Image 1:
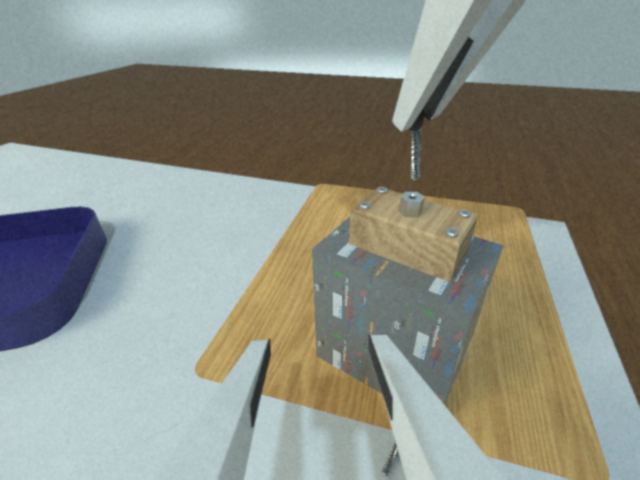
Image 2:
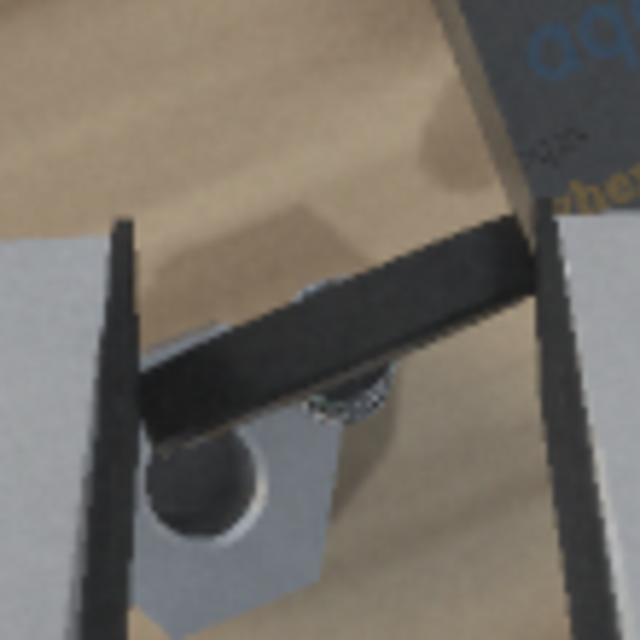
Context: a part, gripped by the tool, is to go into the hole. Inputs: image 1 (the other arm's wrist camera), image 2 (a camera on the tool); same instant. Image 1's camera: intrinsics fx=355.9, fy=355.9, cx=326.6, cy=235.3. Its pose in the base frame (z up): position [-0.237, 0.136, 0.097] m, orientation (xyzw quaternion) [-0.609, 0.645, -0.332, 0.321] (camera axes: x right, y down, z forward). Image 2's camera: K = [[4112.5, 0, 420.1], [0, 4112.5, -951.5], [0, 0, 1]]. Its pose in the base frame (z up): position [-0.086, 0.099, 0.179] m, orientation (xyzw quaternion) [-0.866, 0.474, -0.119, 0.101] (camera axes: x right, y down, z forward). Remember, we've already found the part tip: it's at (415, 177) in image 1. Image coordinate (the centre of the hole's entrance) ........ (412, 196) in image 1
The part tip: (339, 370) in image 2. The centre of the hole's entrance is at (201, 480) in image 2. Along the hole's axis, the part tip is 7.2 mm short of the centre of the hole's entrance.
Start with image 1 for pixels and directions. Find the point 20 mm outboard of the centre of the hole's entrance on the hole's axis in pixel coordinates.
(418, 158)
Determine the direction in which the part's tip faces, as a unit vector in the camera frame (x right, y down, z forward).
[0.12, 0.81, 0.58]
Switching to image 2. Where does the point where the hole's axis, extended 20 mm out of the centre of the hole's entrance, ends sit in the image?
(237, 506)
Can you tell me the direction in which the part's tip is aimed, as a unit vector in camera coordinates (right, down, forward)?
[-0.02, 0.34, 0.94]
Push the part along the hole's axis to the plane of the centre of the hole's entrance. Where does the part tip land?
(322, 366)
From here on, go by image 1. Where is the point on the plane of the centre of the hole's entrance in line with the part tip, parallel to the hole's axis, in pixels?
(413, 190)
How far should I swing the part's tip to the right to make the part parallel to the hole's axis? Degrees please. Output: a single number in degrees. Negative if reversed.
-6
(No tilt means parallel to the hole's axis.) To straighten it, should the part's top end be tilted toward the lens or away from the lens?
Away from the lens, 2 degrees.
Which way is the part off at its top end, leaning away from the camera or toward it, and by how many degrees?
Toward the camera, 2°
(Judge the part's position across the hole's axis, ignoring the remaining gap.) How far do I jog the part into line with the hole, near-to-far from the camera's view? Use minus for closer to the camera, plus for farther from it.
-6.2 mm
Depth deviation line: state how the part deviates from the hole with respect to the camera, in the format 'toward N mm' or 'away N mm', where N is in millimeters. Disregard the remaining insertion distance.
away 6.2 mm
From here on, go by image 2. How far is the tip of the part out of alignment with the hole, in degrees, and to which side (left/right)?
5 degrees, right
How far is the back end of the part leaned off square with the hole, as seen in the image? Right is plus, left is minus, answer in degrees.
-5°
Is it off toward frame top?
Yes
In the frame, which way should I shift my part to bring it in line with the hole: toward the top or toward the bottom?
bottom
